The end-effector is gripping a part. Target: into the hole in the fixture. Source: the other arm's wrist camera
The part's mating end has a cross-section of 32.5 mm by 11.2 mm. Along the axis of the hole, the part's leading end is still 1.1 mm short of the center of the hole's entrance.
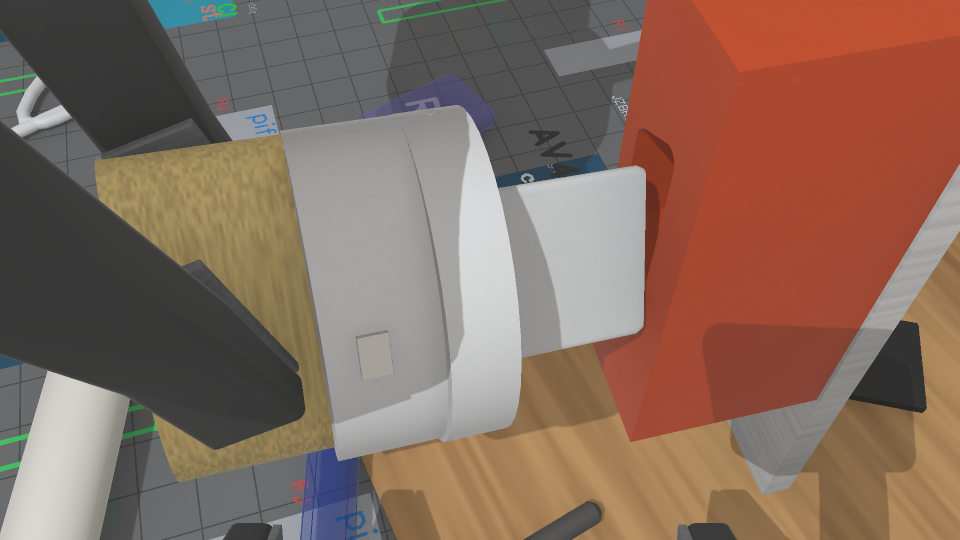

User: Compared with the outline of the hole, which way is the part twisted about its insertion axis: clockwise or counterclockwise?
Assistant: It's twisted counterclockwise.

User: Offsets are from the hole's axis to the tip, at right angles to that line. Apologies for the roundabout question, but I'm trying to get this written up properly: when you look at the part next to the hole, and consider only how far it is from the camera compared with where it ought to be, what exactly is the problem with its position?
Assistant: It's too far from the camera

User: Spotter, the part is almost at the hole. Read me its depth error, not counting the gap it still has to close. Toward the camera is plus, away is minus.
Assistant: -6.5 mm

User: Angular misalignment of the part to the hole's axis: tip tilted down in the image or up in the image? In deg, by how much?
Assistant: 0°

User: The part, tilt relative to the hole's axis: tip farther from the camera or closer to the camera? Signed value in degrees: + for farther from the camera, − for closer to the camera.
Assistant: 5

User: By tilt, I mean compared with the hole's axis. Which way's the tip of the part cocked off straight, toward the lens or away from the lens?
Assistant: Away

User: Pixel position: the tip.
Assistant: [631, 242]

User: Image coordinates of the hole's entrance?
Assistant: [643, 204]

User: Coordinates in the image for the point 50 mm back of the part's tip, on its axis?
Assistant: [360, 293]

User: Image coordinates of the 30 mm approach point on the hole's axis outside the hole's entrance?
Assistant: [476, 235]

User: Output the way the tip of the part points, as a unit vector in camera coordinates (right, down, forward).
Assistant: [0.96, -0.18, 0.23]

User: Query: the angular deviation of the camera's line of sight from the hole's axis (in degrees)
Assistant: 70°

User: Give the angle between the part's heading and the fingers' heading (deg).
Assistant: 70°

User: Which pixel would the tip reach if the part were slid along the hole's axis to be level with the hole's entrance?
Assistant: [637, 241]

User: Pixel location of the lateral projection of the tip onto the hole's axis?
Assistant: [637, 205]
